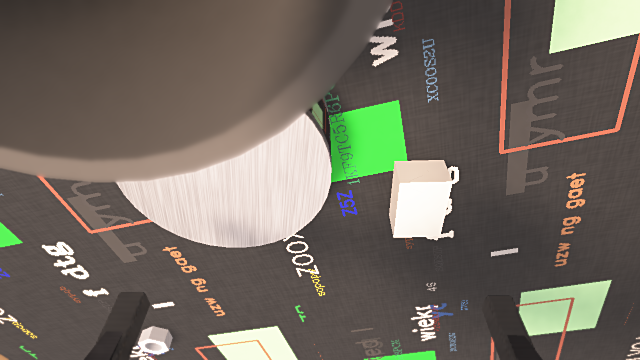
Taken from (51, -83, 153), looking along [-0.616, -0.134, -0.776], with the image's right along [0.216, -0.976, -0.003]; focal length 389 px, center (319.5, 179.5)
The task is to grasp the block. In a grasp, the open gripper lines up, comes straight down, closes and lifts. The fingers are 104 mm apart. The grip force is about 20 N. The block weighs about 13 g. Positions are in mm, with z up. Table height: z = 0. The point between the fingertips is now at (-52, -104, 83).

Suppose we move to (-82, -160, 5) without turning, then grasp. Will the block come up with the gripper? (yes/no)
yes
